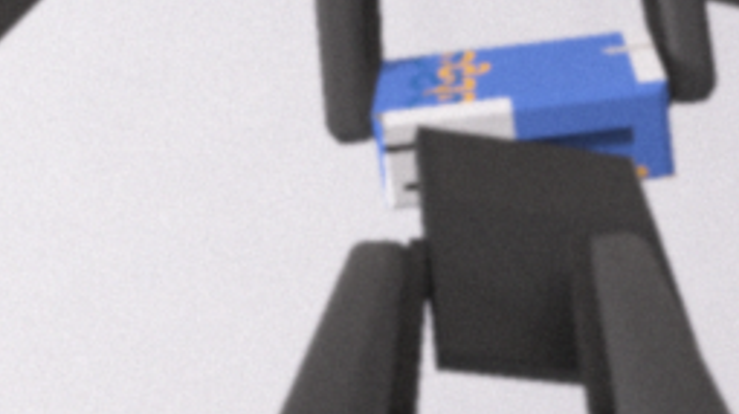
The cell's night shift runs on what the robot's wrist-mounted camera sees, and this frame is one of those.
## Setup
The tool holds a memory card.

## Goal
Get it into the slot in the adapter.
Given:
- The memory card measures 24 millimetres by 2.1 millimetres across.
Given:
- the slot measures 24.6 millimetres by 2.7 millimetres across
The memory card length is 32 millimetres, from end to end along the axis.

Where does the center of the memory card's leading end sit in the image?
(524, 147)

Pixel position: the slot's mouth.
(529, 149)

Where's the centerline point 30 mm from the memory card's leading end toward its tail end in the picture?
(572, 360)

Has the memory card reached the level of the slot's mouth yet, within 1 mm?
No

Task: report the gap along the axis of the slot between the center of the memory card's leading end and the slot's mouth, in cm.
1.10 cm

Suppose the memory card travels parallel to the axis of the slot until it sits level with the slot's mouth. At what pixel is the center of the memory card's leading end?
(521, 107)

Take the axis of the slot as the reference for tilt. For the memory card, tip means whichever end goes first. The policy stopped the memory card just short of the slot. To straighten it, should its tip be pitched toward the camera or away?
Its tip should be pitched away from the camera.

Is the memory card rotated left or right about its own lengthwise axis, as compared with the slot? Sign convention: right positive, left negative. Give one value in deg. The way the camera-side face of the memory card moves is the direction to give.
21

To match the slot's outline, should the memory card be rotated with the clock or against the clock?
against

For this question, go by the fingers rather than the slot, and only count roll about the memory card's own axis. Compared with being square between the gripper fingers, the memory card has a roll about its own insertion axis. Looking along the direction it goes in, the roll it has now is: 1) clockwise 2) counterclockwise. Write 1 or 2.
1

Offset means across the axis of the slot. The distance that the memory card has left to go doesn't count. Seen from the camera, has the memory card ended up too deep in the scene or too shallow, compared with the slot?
Too shallow

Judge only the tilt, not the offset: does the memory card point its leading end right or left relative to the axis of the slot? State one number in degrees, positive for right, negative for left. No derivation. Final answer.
-5
